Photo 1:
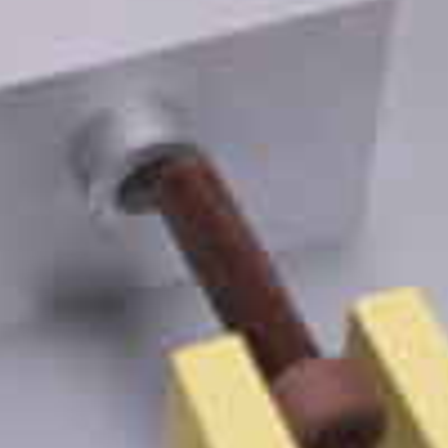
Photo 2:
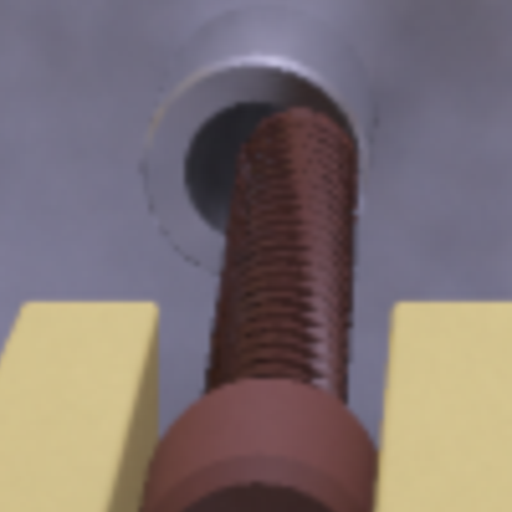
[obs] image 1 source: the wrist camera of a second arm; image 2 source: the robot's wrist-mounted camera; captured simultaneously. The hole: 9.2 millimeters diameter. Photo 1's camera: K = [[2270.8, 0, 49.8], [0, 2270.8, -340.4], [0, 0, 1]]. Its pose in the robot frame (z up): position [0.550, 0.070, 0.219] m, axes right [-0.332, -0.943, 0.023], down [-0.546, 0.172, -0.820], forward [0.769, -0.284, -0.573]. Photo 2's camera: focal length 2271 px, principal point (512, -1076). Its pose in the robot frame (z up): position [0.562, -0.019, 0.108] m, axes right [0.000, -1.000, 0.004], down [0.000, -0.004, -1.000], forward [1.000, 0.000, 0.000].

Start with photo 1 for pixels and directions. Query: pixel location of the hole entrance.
(152, 186)

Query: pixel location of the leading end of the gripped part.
(183, 183)

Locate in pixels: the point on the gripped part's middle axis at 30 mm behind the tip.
(305, 398)

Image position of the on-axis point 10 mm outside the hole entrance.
(186, 253)

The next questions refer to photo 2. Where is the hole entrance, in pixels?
(254, 171)

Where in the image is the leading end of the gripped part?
(298, 168)

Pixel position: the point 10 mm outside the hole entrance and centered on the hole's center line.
(235, 262)

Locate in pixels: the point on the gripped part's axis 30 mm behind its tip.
(265, 498)

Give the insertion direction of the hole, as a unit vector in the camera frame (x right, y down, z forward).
[0.00, 0.00, 1.00]

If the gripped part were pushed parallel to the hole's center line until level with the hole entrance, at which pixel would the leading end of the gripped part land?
(300, 155)

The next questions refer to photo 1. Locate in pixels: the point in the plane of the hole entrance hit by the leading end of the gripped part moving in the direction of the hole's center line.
(178, 173)

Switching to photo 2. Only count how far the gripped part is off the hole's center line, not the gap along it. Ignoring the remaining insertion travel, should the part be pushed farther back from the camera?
Yes.

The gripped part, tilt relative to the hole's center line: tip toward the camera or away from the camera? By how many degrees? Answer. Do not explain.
0 degrees

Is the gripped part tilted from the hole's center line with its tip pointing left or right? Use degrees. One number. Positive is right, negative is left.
-2

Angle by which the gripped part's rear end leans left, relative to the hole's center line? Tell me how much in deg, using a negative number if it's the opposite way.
-2
